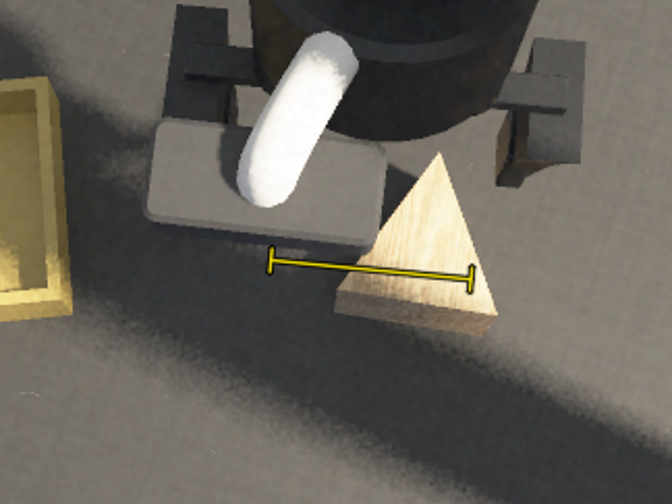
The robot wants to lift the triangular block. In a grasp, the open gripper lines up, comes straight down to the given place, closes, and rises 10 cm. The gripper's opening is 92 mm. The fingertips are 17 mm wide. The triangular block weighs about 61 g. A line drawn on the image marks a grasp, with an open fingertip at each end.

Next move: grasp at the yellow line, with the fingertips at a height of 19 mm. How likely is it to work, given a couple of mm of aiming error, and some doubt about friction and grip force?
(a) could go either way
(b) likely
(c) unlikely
c
